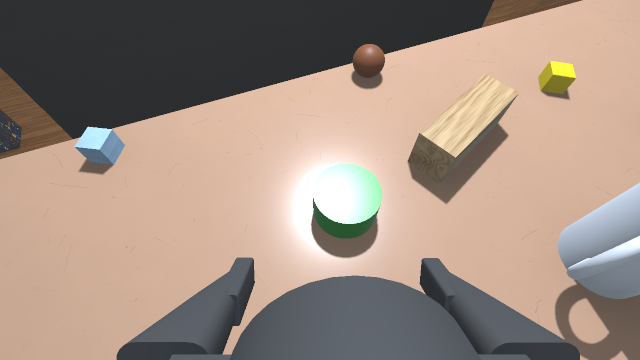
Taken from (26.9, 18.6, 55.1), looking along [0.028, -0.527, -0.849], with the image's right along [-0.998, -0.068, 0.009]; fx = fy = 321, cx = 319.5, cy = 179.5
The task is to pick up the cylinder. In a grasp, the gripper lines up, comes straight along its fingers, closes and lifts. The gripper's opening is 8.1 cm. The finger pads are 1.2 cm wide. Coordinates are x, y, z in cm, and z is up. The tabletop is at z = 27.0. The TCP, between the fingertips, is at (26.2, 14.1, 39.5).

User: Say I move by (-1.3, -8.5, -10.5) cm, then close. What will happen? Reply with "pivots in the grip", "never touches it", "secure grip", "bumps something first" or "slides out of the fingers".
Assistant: secure grip

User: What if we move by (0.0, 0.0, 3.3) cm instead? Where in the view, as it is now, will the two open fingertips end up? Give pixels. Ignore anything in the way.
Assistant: (240, 245) and (443, 246)

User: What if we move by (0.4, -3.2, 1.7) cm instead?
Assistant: (252, 196) and (416, 197)

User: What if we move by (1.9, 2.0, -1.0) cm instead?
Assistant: (212, 314) and (379, 315)

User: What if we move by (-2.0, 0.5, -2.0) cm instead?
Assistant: (297, 294) and (449, 295)

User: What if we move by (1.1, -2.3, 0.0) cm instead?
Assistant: (242, 225) and (395, 225)

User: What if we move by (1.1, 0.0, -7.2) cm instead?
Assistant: (255, 300) and (375, 300)

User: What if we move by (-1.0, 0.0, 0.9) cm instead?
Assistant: (272, 266) and (447, 267)

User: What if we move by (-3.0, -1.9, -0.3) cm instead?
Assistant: (318, 240) and (472, 241)
